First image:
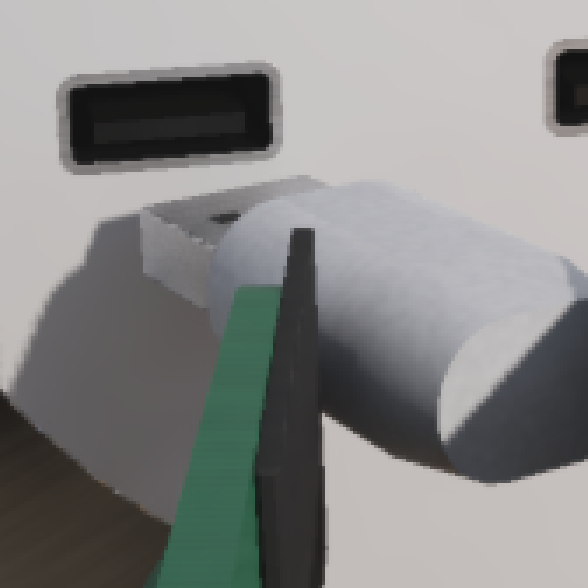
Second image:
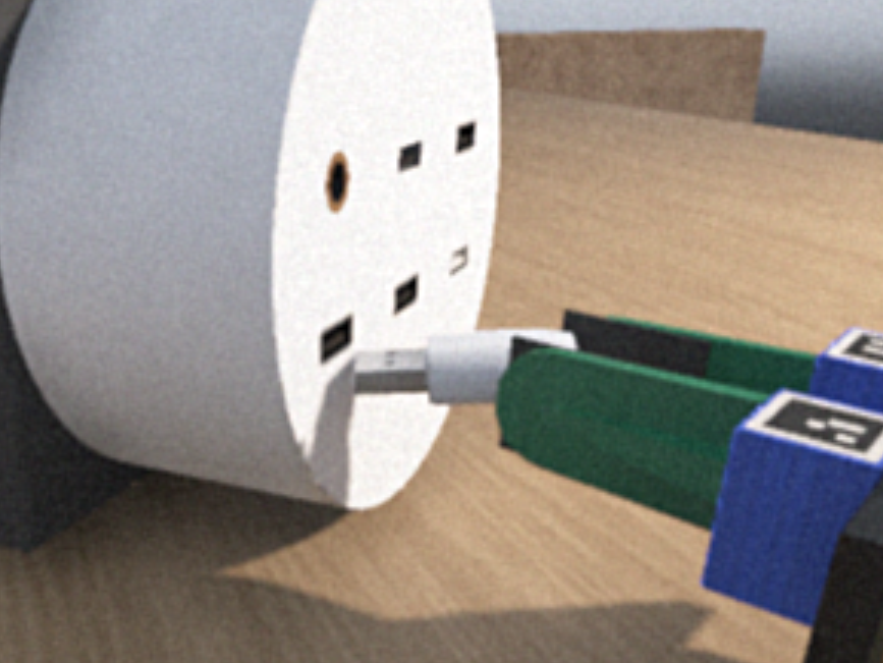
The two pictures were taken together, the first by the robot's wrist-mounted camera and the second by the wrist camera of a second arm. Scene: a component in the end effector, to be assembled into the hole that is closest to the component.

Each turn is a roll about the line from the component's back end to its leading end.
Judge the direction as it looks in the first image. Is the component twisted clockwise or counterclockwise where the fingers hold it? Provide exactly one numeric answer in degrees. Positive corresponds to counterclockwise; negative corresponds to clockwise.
1
